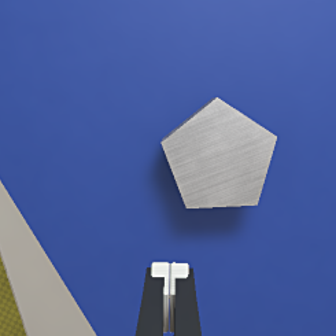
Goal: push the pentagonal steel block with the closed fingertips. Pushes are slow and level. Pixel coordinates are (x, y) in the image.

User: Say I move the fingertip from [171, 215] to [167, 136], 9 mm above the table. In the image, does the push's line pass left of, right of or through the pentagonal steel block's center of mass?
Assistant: Left of it

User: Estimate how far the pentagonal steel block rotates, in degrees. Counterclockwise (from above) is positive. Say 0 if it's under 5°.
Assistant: -14
